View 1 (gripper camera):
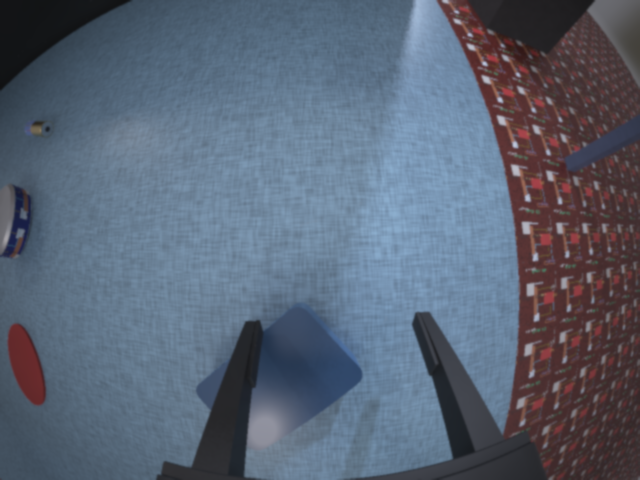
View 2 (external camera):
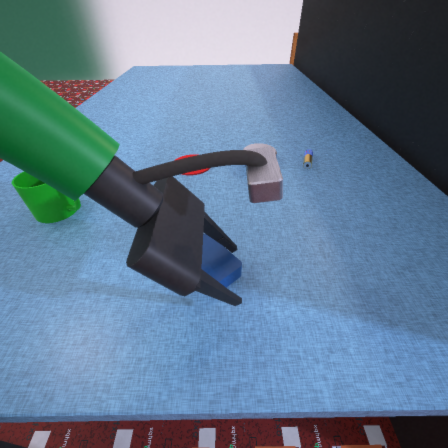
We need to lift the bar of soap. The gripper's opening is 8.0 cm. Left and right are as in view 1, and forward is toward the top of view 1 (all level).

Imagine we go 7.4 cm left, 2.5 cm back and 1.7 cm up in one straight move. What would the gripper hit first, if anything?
Nothing
